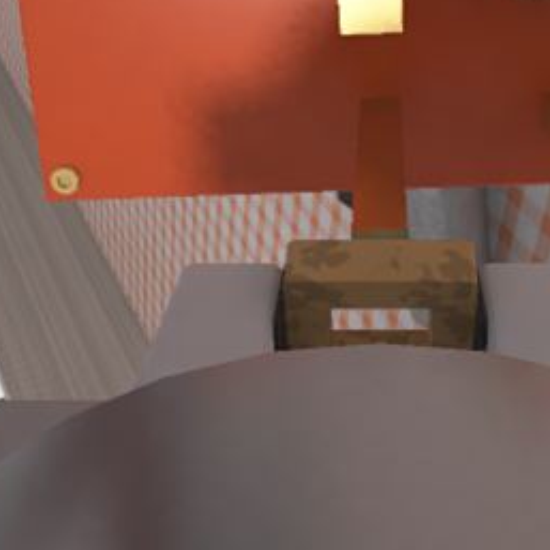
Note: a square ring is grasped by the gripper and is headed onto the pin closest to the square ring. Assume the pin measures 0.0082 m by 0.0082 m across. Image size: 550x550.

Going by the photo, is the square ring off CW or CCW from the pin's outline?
It's off 2° CW.
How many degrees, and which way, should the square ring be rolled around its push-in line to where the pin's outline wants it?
2° counterclockwise.
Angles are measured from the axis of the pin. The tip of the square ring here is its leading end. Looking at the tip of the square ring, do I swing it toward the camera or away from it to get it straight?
Away
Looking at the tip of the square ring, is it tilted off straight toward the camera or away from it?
Toward
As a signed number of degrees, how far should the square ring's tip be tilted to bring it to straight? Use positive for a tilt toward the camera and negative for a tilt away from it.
-22°
